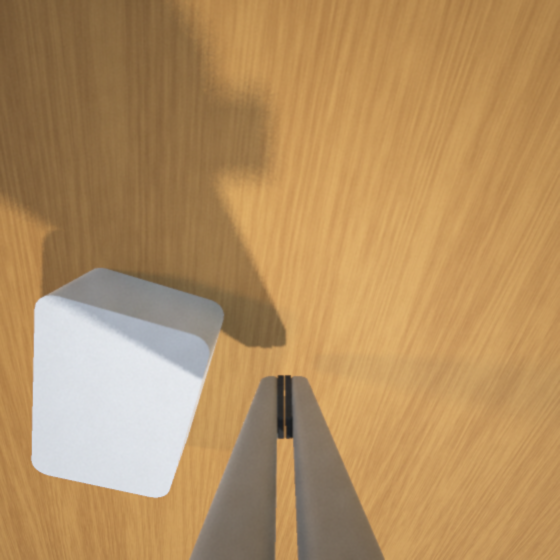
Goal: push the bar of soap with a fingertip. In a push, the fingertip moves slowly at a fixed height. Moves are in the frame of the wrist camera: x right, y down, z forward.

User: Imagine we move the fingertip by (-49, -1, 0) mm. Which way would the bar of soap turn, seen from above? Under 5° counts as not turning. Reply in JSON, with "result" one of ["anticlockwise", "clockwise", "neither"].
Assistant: {"result": "anticlockwise"}

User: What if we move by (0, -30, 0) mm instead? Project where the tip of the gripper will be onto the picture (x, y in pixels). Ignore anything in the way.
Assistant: (285, 298)
